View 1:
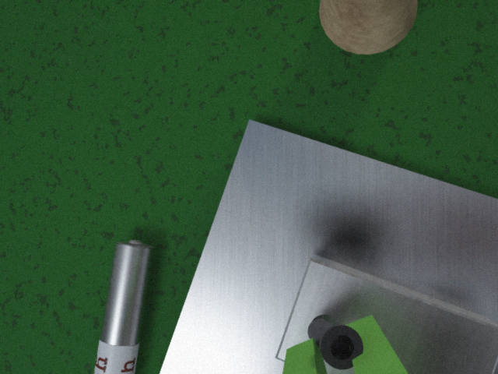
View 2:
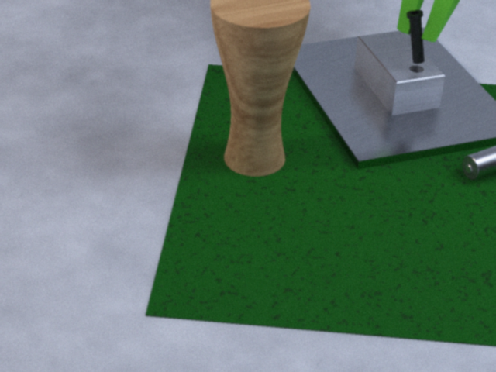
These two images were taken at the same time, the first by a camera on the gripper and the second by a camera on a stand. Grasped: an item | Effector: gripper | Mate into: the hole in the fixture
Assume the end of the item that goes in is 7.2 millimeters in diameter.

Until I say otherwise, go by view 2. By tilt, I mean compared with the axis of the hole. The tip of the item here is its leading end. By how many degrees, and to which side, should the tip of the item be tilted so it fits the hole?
12° to the left
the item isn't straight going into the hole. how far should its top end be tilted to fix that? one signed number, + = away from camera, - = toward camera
-4°
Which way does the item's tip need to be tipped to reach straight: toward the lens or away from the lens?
Away from the lens, by 4°.
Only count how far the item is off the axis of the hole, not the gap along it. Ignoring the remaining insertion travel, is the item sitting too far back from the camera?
No.
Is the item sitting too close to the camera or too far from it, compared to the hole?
Too close
